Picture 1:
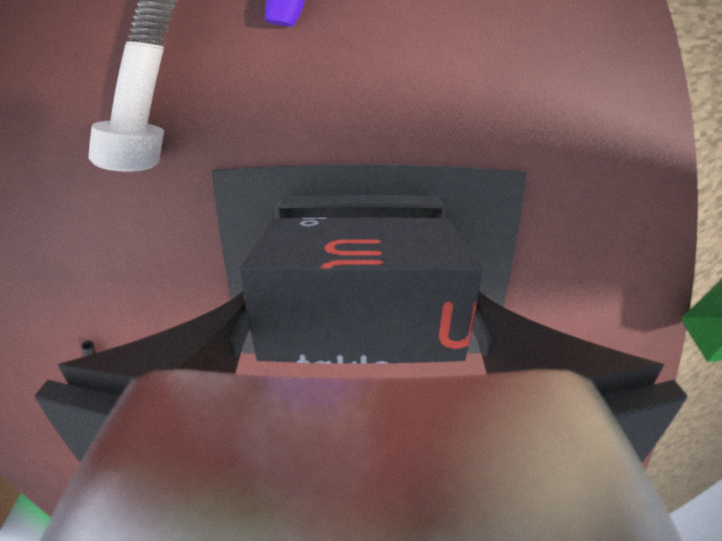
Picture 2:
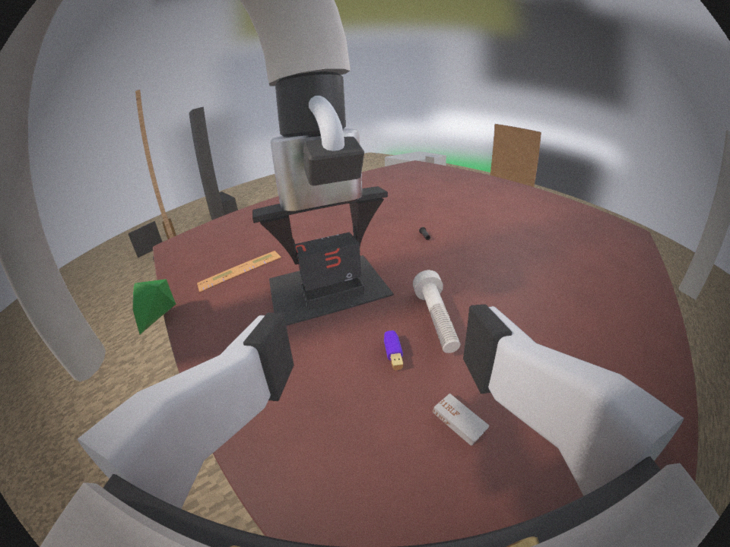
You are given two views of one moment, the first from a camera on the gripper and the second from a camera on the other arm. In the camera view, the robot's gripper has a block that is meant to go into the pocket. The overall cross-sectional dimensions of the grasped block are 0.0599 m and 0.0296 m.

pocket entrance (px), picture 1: (360, 245)
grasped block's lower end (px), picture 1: (360, 257)
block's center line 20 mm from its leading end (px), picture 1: (360, 284)
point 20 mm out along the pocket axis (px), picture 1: (360, 268)
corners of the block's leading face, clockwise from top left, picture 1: (273, 218), (448, 218), (440, 293), (281, 293)
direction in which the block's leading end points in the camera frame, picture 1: [0.00, -0.44, 0.90]
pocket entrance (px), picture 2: (331, 284)
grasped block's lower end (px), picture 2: (330, 276)
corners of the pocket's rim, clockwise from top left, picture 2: (302, 284), (353, 271), (362, 285), (307, 300)
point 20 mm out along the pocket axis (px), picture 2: (329, 269)
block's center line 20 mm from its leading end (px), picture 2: (328, 260)
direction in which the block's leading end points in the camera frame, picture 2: [0.04, 0.83, 0.56]
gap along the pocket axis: 11.1 mm
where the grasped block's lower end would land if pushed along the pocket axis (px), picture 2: (331, 284)
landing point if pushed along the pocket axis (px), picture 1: (360, 245)
